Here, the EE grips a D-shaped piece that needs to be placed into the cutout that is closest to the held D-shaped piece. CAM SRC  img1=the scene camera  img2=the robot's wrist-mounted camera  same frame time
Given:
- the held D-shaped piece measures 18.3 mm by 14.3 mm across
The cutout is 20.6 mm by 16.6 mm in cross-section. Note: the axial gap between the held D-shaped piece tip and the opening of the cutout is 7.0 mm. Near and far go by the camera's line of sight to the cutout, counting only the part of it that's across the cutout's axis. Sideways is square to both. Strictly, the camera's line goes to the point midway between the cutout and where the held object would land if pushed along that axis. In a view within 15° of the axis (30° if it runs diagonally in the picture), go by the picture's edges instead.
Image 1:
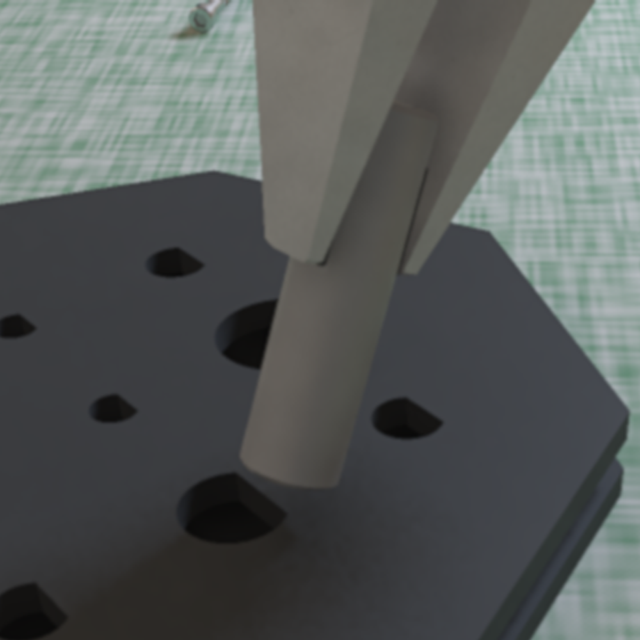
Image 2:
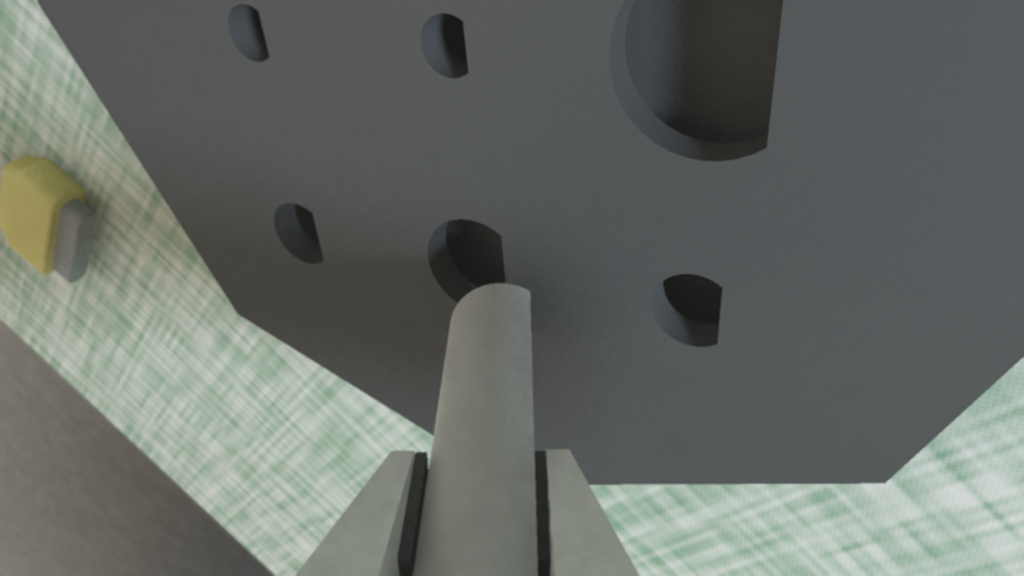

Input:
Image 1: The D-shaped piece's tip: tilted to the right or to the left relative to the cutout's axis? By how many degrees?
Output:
Left, 19°
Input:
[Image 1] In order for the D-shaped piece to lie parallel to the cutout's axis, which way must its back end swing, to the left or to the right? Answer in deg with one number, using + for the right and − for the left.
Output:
-19
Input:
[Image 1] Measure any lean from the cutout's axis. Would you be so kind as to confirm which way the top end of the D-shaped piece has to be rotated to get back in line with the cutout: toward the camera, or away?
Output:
Toward
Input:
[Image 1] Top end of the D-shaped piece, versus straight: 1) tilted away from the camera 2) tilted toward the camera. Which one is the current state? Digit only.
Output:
1
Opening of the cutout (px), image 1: [233, 507]
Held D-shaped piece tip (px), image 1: [289, 472]
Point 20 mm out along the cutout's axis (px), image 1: [221, 416]
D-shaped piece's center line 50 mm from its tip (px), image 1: [362, 194]
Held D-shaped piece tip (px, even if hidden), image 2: [501, 324]
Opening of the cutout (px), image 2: [474, 268]
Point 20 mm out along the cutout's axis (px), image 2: [418, 327]
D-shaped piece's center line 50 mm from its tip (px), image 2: [493, 535]
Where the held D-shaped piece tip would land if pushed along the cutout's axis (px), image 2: [518, 304]
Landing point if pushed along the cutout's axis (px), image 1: [291, 503]
